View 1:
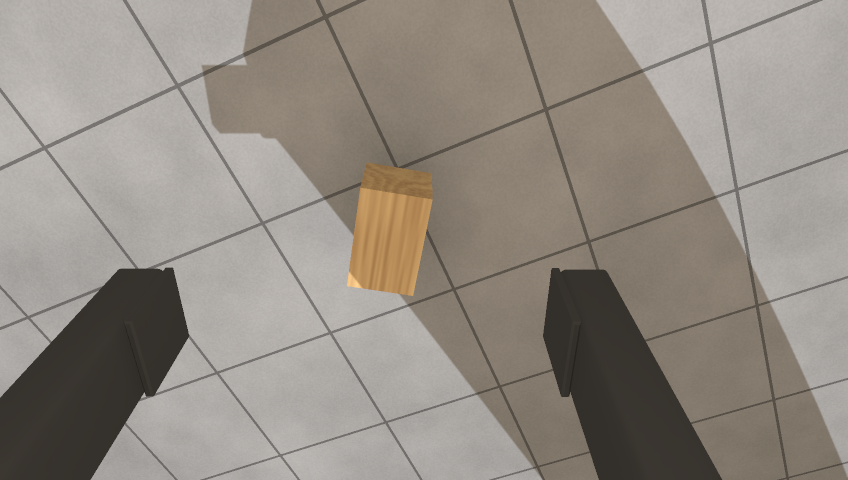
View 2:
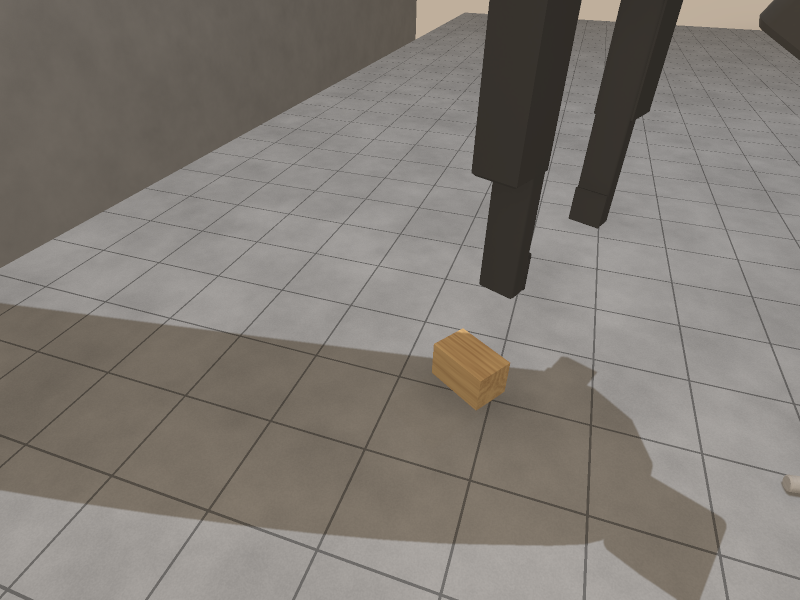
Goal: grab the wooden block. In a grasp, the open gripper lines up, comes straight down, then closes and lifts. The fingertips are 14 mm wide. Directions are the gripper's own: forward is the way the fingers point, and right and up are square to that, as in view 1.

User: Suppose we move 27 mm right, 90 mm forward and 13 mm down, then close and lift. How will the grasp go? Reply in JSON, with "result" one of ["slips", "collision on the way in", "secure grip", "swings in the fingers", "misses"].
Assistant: {"result": "collision on the way in"}

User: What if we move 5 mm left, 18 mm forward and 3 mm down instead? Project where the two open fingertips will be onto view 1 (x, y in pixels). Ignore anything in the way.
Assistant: (190, 263) and (501, 263)

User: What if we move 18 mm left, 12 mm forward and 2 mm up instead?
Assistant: (112, 256) and (443, 257)
